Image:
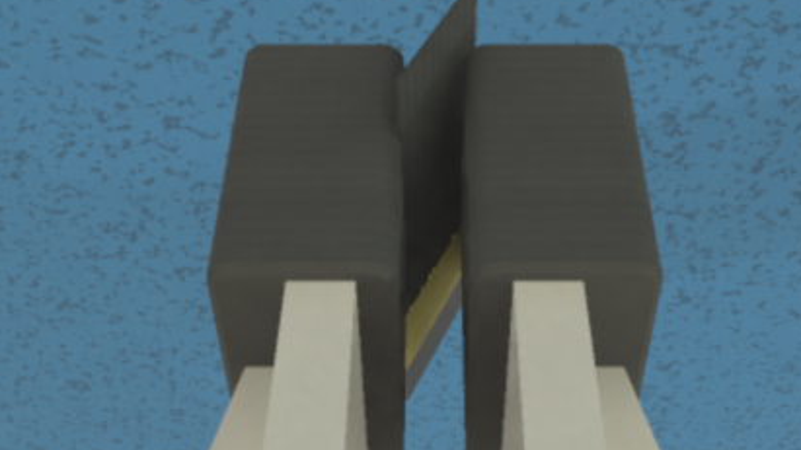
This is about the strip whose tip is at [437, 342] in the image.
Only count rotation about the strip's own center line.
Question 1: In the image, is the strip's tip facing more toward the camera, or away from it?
Away
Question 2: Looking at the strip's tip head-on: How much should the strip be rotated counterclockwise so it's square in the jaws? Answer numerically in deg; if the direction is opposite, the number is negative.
-24
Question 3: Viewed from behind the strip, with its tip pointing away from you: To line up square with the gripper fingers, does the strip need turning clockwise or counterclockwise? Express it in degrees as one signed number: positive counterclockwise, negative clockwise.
+24
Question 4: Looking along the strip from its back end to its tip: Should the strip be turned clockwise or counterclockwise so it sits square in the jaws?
Counterclockwise
